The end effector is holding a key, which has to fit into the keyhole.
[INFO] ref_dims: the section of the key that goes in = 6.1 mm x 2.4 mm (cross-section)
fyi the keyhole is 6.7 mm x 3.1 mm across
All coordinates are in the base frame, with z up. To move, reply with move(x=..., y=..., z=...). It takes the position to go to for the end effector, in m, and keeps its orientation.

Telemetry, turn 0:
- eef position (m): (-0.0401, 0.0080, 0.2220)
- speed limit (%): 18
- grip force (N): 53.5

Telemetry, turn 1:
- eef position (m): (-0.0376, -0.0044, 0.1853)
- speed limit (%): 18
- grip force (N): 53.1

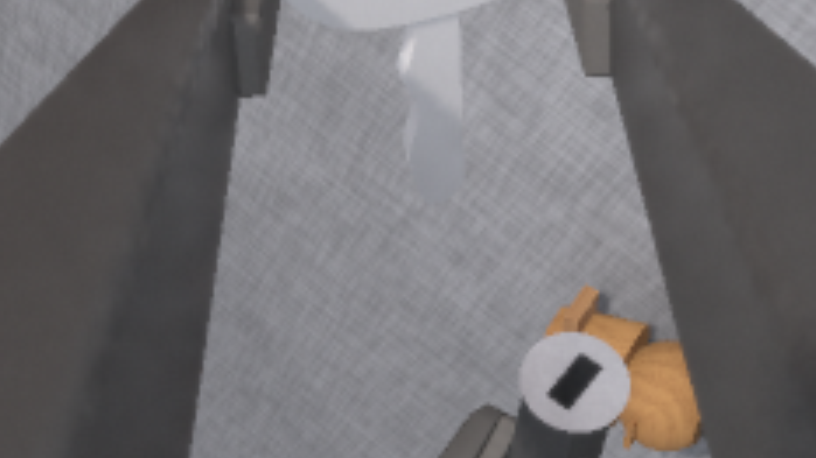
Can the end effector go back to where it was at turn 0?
move(x=-0.0401, y=0.0080, z=0.2220)
